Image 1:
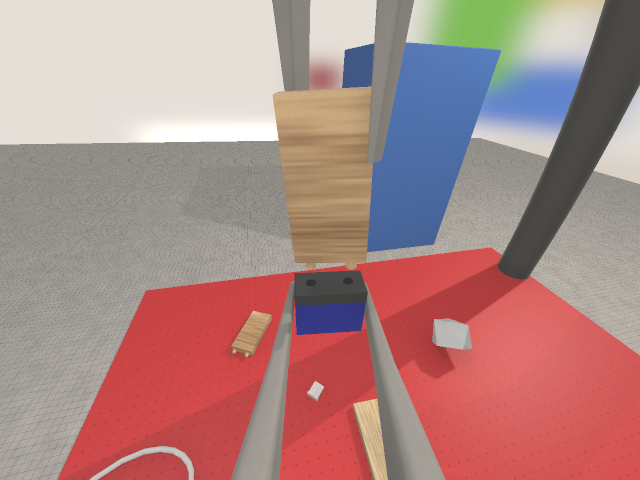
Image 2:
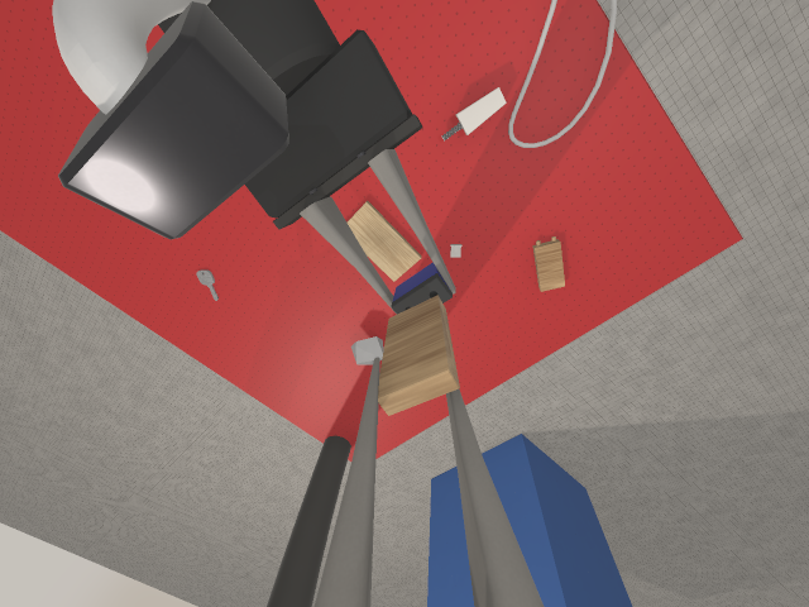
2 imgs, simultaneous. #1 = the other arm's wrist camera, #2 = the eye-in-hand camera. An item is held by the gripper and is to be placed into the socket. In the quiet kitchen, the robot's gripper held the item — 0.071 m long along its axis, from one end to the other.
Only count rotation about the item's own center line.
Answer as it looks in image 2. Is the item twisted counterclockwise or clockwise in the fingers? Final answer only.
Counterclockwise

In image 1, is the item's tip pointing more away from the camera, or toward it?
Away

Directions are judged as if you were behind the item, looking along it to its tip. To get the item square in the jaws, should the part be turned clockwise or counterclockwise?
Clockwise

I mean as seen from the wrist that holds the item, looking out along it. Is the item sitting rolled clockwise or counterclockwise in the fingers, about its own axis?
Counterclockwise

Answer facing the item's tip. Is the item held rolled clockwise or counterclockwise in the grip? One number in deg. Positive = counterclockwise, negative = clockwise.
-30
